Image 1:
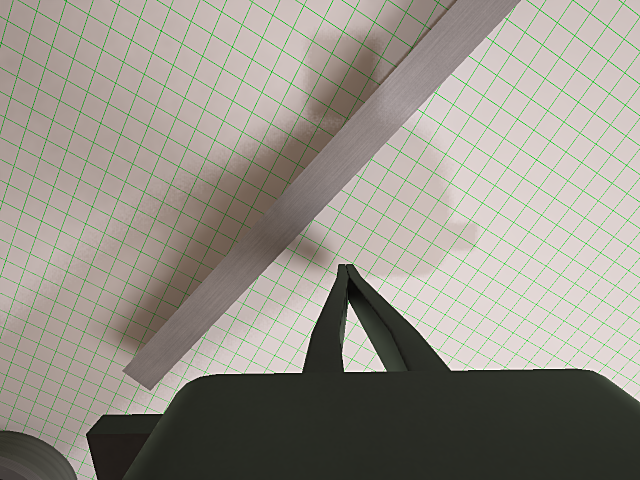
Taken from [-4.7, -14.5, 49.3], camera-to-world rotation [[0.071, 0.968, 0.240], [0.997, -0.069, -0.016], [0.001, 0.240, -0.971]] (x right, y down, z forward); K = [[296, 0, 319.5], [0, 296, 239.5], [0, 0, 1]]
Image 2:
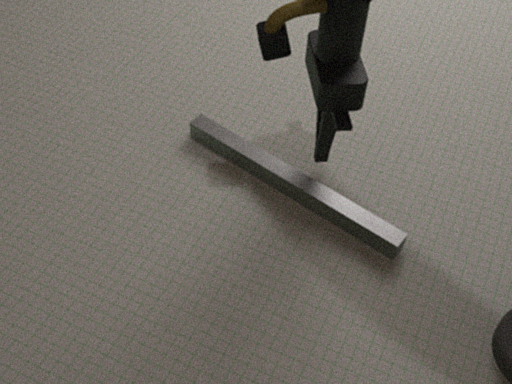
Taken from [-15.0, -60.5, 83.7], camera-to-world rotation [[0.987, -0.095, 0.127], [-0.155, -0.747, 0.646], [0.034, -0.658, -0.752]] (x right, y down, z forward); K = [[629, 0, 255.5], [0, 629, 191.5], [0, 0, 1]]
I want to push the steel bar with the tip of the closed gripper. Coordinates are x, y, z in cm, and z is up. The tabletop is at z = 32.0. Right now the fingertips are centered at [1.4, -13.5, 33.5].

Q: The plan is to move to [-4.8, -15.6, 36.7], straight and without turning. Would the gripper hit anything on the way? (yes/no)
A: no
